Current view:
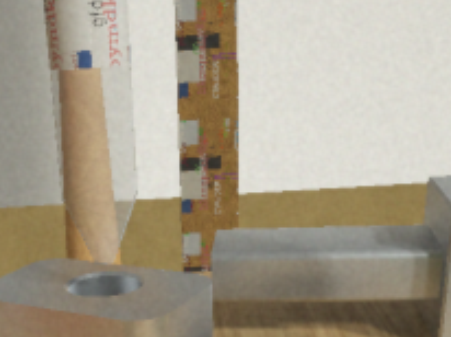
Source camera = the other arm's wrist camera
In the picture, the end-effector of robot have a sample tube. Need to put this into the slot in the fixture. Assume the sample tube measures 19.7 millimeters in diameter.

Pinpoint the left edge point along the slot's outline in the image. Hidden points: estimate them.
[67, 286]
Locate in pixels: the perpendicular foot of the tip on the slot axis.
[102, 257]
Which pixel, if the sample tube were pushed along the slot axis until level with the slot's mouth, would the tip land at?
[106, 288]
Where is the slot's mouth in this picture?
[104, 283]
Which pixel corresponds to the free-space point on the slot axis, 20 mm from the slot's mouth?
[99, 211]
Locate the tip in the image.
[104, 262]
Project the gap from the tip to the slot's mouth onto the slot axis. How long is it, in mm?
7 mm
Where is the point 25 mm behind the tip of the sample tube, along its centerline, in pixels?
[97, 167]
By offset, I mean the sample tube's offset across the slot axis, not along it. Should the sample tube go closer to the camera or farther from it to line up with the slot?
Farther
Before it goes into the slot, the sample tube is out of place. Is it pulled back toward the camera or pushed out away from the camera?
Pulled back
